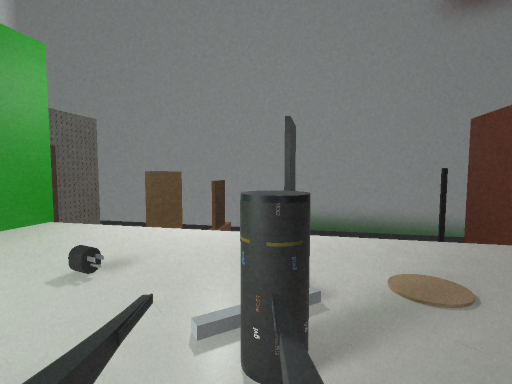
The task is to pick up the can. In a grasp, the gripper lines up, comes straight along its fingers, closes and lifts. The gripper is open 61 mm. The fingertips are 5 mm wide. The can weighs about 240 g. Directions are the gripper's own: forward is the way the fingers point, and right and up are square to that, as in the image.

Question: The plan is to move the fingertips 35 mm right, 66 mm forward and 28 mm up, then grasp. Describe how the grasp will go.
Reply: It's held firmly, and lifts cleanly.

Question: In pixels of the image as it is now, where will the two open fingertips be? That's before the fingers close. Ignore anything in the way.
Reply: (232, 222) and (314, 222)

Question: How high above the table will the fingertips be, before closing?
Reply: 113 mm

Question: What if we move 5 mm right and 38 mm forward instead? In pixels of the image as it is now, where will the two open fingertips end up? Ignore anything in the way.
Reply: (182, 272) and (276, 272)

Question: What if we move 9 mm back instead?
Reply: (146, 307) and (272, 307)

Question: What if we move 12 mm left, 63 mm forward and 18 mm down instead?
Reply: (168, 283) and (251, 284)

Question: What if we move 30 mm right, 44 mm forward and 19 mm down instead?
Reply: (221, 296) and (312, 296)

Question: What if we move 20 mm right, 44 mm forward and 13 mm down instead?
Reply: (207, 286) and (298, 287)

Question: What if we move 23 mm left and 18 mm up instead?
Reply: (106, 264) and (225, 264)

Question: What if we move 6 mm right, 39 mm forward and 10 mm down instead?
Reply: (184, 286) and (277, 286)

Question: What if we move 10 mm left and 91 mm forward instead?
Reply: (181, 249) and (254, 249)
